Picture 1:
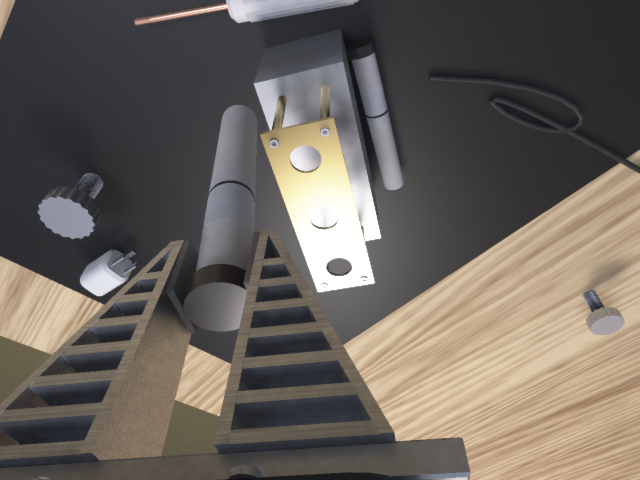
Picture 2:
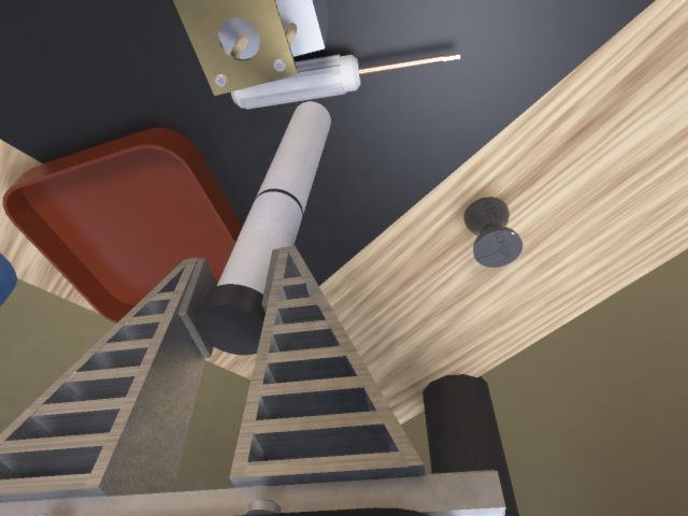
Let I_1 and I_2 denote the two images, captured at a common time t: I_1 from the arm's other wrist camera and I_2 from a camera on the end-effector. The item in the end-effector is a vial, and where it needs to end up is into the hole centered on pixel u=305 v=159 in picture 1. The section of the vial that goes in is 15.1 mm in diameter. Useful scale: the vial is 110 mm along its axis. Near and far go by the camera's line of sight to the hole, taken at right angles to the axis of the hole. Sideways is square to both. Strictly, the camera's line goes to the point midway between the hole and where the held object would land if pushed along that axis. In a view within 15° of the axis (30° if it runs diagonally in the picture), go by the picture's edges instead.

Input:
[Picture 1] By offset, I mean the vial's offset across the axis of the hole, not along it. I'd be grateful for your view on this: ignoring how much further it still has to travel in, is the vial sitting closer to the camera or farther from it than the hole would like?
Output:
closer
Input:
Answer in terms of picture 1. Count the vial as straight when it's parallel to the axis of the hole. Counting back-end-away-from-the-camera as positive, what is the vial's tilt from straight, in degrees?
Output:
-3 degrees
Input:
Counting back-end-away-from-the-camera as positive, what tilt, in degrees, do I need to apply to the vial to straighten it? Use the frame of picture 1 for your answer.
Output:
3 degrees
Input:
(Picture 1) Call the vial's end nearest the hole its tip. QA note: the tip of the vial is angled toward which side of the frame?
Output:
Left
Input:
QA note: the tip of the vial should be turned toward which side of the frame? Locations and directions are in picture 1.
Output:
Right
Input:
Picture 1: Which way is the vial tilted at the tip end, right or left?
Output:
Left
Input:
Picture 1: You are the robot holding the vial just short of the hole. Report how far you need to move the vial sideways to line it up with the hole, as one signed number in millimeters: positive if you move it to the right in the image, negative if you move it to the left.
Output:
+33.0 mm
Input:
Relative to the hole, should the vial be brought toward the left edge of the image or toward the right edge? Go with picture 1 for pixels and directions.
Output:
It should be brought toward the right edge.
